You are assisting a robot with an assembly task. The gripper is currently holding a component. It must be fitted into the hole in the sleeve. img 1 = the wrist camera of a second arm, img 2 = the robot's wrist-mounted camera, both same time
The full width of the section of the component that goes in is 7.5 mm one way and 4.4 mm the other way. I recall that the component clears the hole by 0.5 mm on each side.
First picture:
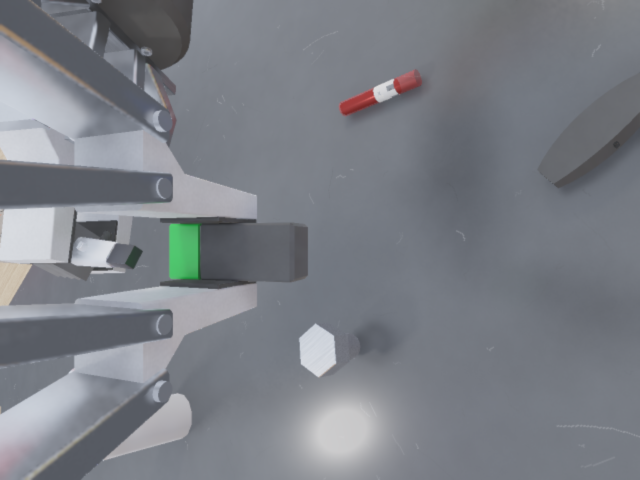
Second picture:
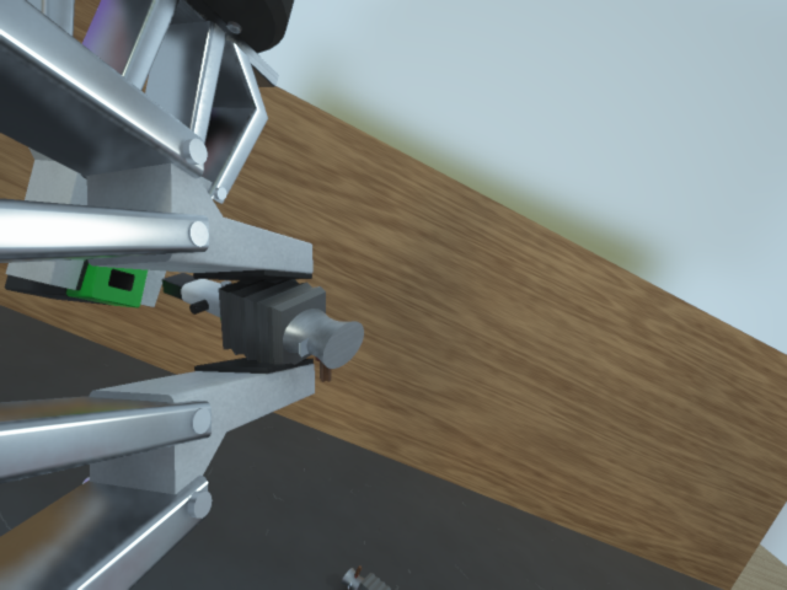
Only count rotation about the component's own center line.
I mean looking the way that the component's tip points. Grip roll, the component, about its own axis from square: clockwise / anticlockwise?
anticlockwise

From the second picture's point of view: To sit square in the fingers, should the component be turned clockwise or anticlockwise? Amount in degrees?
18° clockwise
